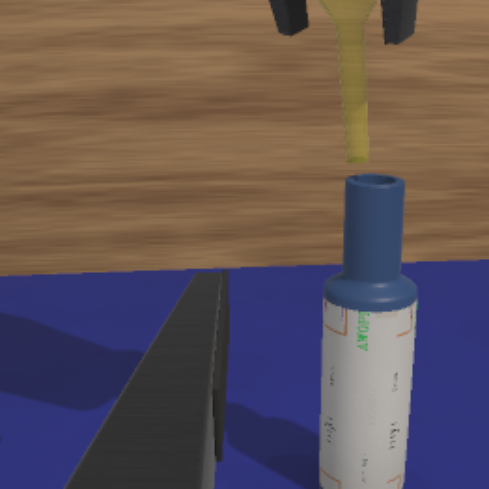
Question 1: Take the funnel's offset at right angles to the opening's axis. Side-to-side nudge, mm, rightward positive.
6 mm
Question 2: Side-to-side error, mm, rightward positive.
-6 mm
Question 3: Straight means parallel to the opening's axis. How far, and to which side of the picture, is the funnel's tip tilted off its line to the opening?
4° to the right
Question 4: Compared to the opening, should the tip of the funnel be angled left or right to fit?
Left.
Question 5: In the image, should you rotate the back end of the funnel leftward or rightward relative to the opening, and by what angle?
Rightward, 4°
